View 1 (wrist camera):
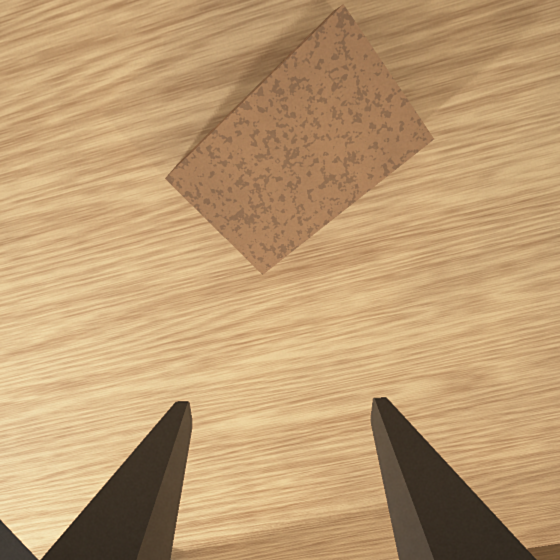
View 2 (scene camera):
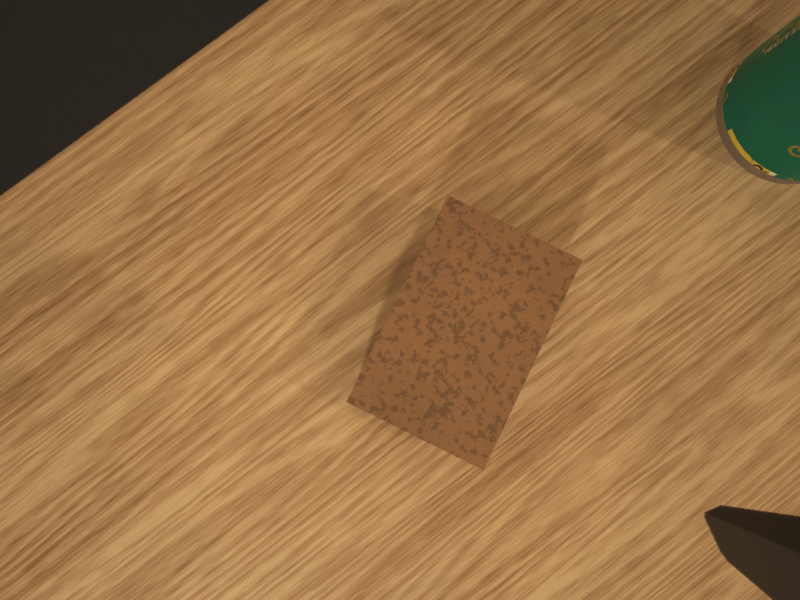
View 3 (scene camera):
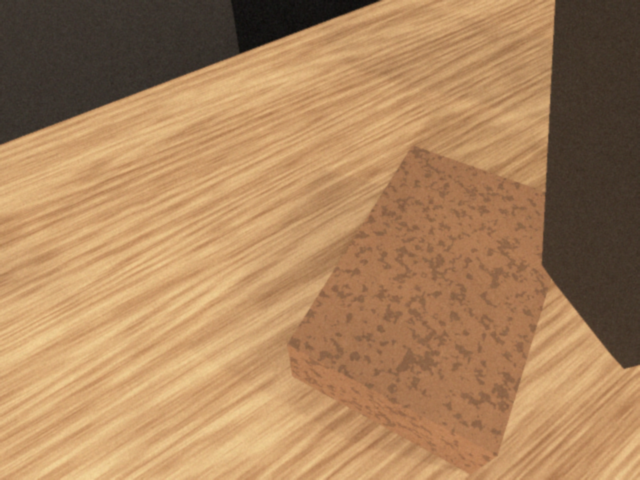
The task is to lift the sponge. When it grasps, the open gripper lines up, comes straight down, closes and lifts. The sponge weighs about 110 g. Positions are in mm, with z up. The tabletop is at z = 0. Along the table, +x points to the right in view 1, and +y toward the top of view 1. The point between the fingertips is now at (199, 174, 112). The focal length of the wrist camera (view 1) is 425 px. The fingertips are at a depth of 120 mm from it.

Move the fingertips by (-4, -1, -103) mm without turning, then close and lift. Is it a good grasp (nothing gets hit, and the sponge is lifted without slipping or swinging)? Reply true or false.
false
